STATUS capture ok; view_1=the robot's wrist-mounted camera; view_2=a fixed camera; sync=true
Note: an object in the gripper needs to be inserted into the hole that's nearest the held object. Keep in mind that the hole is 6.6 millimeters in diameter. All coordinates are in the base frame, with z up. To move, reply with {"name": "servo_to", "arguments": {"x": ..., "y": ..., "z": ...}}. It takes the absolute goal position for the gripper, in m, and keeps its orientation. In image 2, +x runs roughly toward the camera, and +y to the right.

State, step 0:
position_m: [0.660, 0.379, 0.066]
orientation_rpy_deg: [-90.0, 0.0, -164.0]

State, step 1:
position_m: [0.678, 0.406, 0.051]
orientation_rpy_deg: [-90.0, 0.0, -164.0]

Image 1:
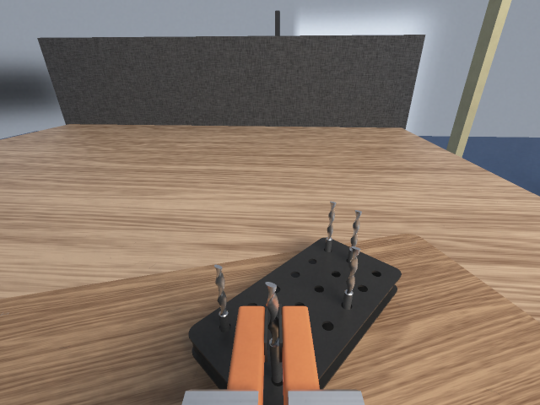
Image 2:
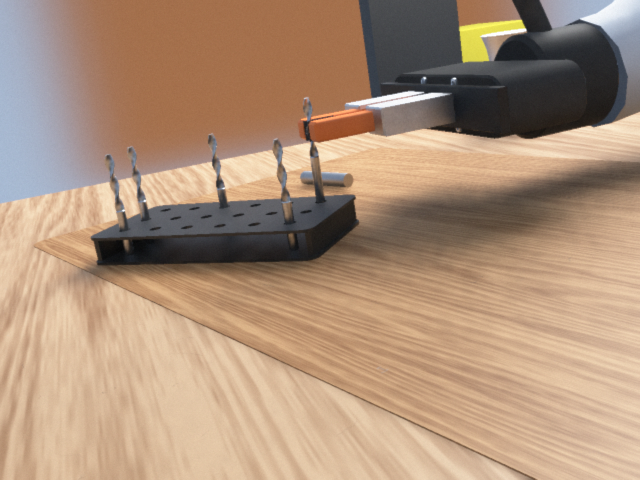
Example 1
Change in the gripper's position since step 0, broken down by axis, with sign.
[0.018, 0.027, -0.015]
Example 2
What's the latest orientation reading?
[-90.0, 0.0, -164.0]
